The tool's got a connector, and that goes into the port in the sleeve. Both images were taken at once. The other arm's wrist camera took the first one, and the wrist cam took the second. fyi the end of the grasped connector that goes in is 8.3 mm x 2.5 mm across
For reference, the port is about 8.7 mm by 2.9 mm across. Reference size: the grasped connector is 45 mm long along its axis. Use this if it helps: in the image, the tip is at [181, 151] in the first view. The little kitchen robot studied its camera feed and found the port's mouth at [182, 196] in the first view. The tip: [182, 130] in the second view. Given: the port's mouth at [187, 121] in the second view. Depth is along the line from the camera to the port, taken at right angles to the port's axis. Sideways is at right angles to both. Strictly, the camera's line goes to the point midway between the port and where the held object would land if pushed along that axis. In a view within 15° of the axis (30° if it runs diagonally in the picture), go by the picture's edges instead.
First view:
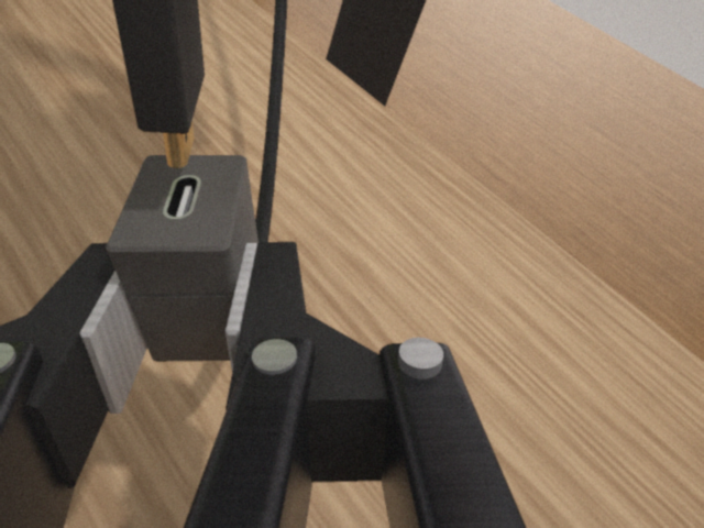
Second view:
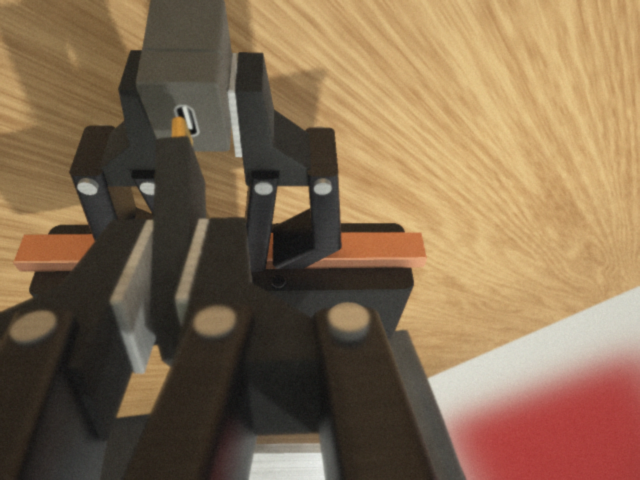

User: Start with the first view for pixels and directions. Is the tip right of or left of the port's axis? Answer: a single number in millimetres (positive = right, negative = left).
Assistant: 1.2
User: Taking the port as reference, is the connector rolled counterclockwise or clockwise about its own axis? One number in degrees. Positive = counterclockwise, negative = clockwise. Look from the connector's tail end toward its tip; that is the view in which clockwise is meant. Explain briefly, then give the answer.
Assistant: Across its tip, its midline runs from [171, 151] to [191, 152]
Matched to the port, that would run from [171, 150] to [191, 152]
So it's rolled about 2° counterclockwise
Final answer: 2
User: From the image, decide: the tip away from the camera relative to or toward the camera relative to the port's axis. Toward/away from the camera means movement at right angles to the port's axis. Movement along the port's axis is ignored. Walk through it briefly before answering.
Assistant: The first view: tip at [181, 151], port at [182, 196]
The second view: tip at [182, 130], port at [187, 121]
Let g be the gap along the axis, d the offset away from the first view's camera, and s the offset to the right in the first view
s ≈ 1.2 mm
In the first view it looks 5.8 mm out along the axis: 0.81 g + 0.58 d - 0.01 s = 5.8
In the second view it looks 1.8 mm out along the axis: 0.78 g - 0.53 d - 0.34 s = 1.8
Solving: g = 4.9 mm, d = 3.1 mm
Final answer: away
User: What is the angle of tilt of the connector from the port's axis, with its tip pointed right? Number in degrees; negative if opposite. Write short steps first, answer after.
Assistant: Tip at [181, 151]
10 mm back along its center line: [171, 80]
If it were straight, that would be at [164, 79]
The difference has a component of 6.7 px right
At about 8.66 px/mm, that's 6.7 / 8.66 = 0.8 mm
Its tail end leans asin(0.8 / 10) = 5° that way, so its tip points left
Final answer: -5
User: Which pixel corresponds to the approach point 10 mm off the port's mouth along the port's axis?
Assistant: [166, 130]
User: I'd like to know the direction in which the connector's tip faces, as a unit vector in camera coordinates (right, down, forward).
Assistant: [-0.10, 0.71, 0.70]
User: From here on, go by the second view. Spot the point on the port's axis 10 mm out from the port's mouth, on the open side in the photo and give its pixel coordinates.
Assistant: [182, 162]
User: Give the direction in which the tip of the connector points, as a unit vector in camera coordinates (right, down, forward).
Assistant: [-0.12, -0.90, 0.43]
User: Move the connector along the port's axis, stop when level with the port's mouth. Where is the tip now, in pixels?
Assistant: [184, 110]
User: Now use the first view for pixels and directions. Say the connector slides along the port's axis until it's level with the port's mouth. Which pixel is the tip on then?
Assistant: [188, 182]
